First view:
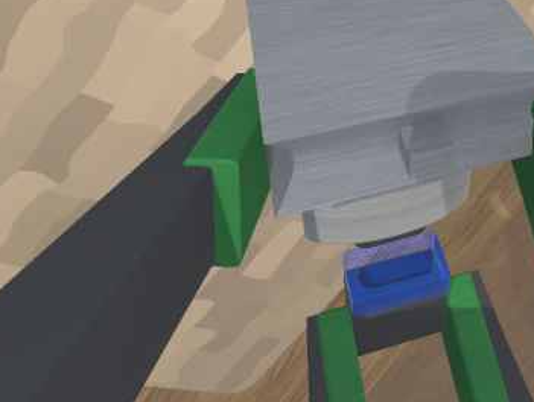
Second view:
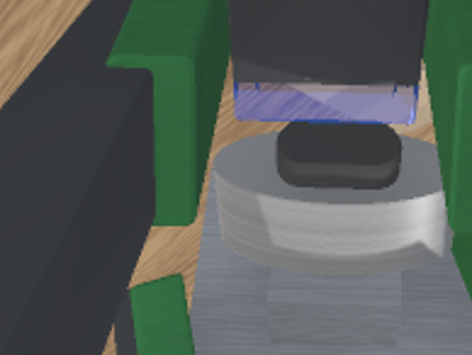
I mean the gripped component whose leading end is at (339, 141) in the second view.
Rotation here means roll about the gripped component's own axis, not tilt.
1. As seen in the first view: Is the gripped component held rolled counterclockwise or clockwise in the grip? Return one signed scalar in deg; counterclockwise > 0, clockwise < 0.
+19
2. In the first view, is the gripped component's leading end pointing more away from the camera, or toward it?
Away
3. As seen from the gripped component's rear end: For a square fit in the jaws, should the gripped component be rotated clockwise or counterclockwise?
Clockwise
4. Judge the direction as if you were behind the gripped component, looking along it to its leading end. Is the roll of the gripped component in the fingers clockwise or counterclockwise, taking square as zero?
Counterclockwise
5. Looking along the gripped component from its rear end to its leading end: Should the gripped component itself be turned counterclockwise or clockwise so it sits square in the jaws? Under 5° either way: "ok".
Clockwise
